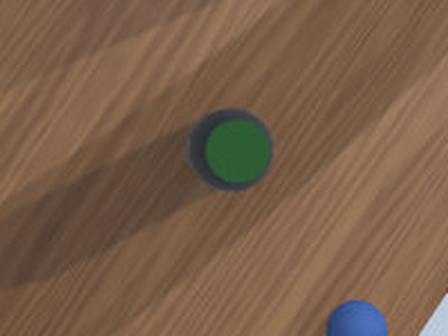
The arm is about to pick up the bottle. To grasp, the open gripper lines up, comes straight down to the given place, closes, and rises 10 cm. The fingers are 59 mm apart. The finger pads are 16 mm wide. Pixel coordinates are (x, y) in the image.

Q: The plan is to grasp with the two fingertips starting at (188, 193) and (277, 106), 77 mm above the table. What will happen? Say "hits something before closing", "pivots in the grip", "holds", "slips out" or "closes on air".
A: holds
